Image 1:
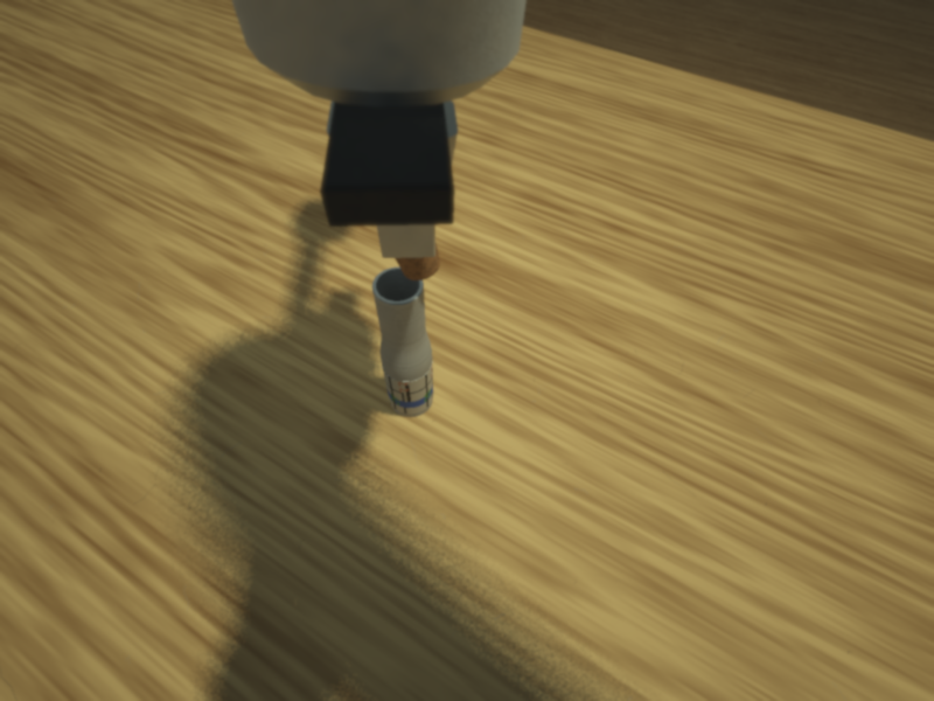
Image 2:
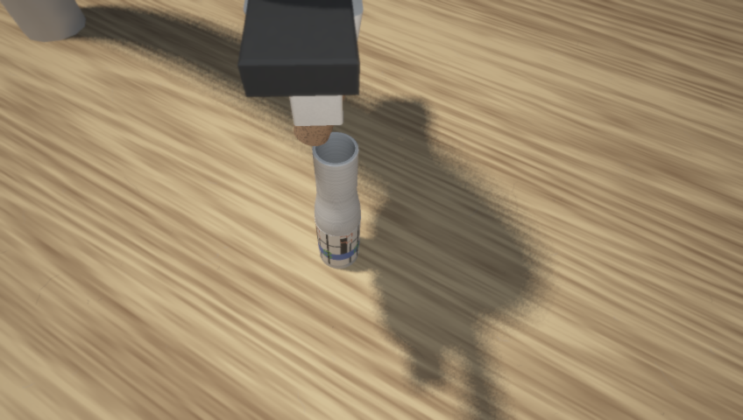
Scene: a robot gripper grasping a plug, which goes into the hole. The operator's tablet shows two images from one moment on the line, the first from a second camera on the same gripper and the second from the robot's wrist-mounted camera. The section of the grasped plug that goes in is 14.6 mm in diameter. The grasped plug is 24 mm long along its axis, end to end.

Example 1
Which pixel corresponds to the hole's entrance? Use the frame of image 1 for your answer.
(397, 284)
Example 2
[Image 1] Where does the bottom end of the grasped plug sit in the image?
(421, 265)
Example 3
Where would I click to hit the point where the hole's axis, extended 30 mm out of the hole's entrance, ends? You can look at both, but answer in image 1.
(389, 212)
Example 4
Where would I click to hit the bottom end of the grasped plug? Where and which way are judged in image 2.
(311, 132)
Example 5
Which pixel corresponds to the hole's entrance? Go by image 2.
(335, 148)
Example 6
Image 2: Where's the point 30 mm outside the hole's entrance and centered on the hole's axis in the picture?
(333, 82)
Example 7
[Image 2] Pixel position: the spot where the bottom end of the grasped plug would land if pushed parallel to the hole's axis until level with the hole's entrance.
(313, 148)
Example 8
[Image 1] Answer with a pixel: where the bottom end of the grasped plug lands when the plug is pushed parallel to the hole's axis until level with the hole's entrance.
(422, 283)
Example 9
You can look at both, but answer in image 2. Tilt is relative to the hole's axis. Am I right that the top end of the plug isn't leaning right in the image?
No
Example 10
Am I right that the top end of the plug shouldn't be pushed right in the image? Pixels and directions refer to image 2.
Yes
